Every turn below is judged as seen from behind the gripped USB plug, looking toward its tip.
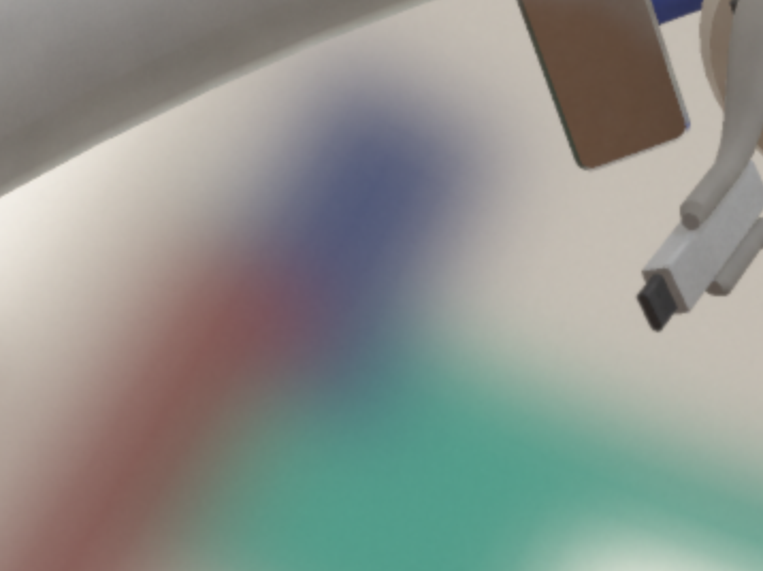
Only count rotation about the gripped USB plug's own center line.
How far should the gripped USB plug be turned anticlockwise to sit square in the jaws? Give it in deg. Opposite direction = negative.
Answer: +7
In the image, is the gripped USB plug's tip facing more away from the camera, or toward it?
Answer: Toward
